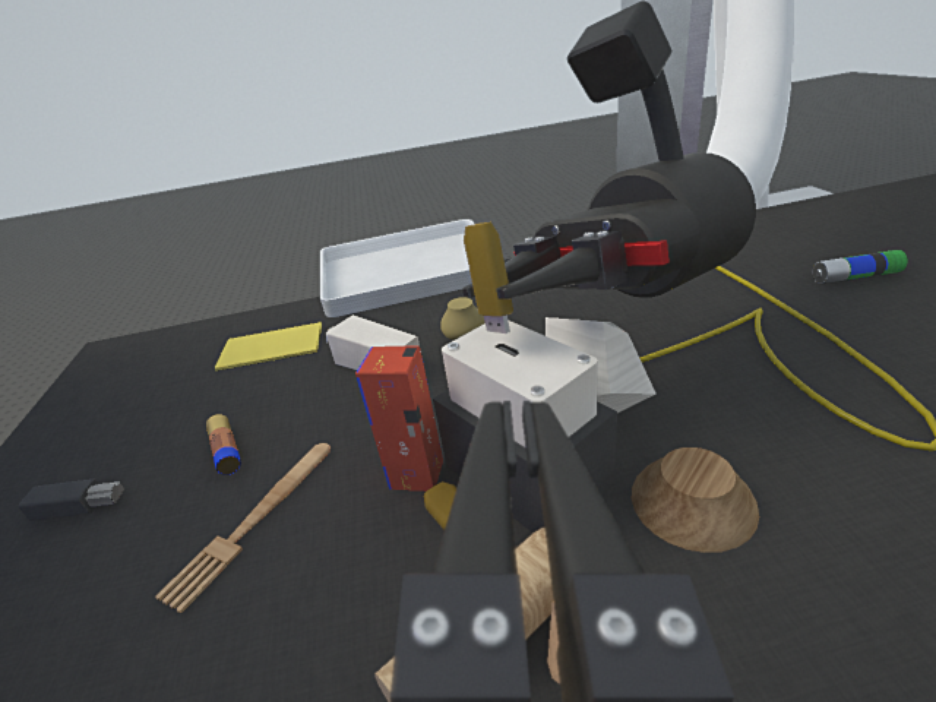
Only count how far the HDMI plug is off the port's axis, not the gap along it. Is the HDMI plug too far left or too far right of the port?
left
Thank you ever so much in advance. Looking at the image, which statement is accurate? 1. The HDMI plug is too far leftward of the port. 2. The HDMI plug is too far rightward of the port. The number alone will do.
1
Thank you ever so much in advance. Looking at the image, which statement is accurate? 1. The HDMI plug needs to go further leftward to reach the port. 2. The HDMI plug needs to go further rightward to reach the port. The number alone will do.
2
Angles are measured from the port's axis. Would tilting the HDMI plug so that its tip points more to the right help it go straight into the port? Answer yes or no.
no
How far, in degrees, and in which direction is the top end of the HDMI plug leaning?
5° to the left
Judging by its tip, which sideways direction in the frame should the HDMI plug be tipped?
Left
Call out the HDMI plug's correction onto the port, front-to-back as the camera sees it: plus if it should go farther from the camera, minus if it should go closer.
+2.4 mm
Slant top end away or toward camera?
toward
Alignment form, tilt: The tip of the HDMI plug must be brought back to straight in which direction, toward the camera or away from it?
The tip must be brought back 15° away from the camera.
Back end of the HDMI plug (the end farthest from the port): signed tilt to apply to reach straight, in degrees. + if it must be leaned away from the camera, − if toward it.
-15°
